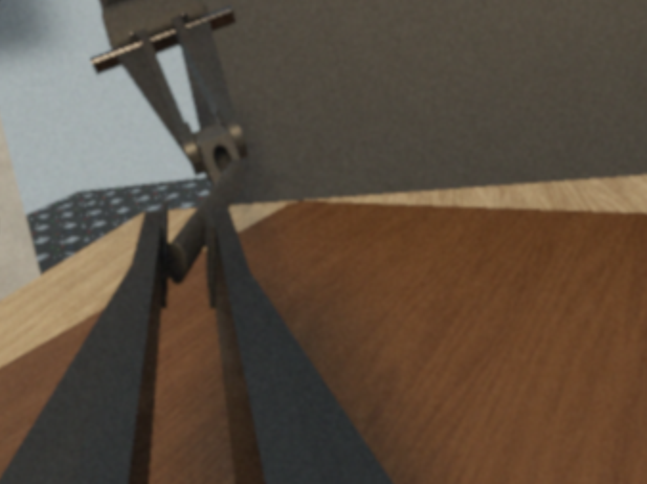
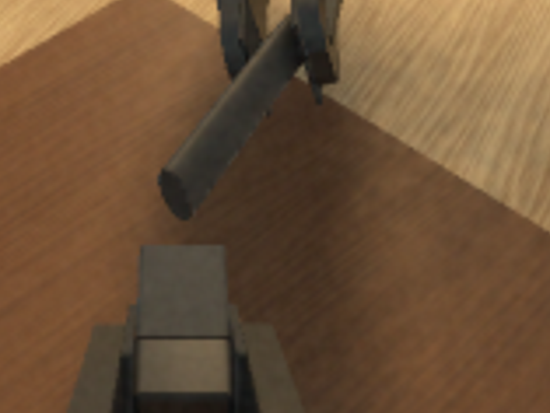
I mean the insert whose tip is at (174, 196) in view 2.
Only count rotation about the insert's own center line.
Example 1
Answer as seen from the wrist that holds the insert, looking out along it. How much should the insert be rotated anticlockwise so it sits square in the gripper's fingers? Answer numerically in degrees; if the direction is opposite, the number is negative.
-1.5
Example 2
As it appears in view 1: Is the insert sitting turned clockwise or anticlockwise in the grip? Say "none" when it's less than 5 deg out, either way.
none
